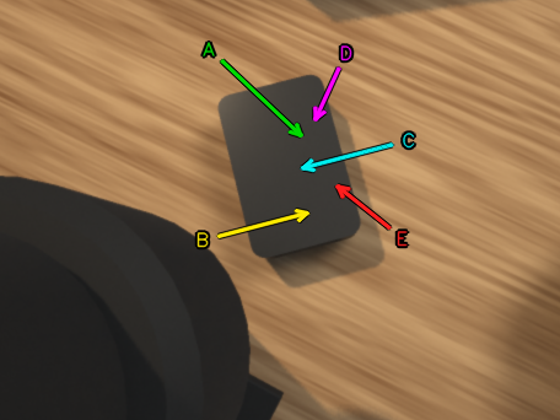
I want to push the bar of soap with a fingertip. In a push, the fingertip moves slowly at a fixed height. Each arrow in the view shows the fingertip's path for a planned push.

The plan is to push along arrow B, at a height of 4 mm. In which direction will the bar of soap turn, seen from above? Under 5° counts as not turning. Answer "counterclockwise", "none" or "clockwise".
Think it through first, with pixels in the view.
The push goes from (219, 236) to (307, 213).
In the view, it goes mostly right.
The center of mass is at (290, 168). Projected to the push's height, it's at (291, 172).
The push's line passes below the center of mass.
Pushing right, below the center of mass, turns it counterclockwise.
Answer: counterclockwise
